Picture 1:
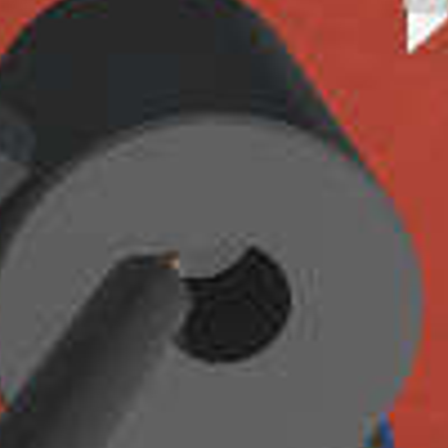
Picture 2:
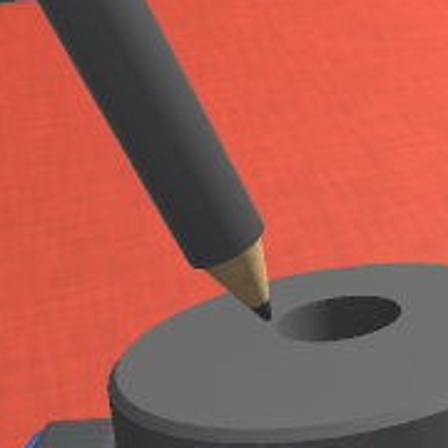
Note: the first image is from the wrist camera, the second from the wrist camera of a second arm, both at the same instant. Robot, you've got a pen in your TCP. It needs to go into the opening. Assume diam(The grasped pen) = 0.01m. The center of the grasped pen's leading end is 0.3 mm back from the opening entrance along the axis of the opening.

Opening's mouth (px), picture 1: (225, 304)
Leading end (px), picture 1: (174, 254)
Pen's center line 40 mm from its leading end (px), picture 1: (66, 413)
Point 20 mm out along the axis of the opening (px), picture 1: (252, 381)
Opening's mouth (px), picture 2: (339, 317)
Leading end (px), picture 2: (268, 319)
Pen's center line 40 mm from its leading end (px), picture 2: (115, 40)
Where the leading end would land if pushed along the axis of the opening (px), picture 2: (268, 321)
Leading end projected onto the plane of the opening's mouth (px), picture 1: (174, 253)
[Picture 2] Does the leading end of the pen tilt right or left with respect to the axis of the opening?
Right
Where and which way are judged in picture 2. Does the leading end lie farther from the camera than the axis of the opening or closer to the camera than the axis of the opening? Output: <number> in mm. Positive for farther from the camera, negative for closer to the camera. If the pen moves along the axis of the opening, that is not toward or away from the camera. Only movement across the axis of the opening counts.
2.6
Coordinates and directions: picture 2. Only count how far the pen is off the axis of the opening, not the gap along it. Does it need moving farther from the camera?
No.
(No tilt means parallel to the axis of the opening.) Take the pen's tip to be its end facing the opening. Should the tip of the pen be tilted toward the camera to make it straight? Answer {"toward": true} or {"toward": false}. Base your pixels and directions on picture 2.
{"toward": true}
